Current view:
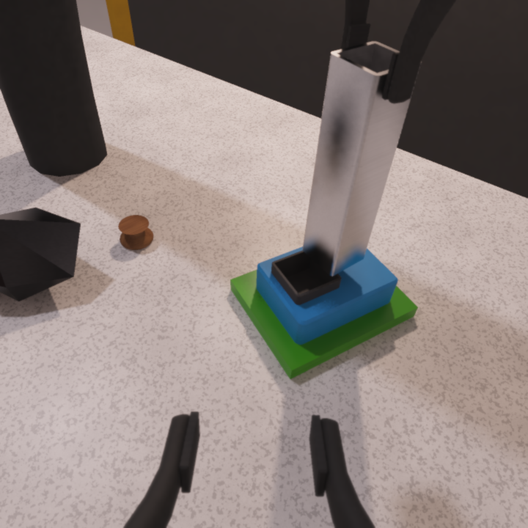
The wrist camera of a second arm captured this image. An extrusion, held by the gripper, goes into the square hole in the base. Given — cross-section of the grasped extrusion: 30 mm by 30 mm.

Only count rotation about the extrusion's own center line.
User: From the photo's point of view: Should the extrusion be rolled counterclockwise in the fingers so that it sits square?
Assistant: No

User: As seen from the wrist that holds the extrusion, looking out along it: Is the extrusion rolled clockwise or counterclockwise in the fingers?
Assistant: Counterclockwise

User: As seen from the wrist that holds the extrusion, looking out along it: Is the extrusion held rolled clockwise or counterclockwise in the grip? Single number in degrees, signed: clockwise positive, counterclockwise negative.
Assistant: -14
